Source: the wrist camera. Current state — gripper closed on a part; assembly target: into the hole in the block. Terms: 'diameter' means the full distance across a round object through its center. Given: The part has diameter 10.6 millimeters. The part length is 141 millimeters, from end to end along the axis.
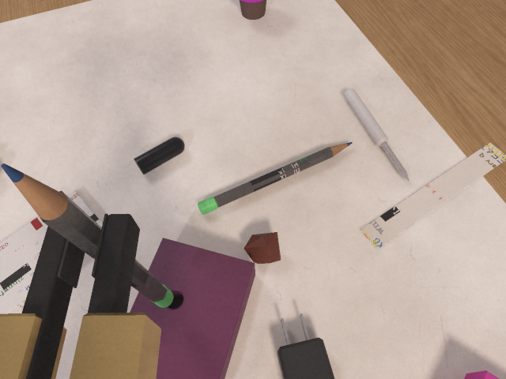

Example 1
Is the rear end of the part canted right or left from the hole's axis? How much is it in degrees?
Left, 2.3°
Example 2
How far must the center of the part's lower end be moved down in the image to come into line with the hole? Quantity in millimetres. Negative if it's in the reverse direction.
-5.3
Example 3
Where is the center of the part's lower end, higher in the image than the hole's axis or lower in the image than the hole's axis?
Lower
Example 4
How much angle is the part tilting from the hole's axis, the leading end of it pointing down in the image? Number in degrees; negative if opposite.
-1.3
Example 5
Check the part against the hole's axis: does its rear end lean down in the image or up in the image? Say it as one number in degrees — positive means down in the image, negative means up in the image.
1.3
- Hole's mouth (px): (173, 299)
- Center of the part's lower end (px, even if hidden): (164, 298)
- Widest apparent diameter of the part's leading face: 16 px
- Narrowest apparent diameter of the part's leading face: 14 px
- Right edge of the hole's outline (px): (183, 299)
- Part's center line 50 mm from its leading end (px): (134, 273)
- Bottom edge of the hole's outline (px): (172, 308)
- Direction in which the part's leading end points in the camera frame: [0.08, 0.48, 0.87]
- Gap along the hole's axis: 22.8 mm
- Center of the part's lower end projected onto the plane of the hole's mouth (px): (173, 307)
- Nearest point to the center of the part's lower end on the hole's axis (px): (165, 289)
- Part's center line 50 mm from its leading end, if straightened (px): (139, 271)
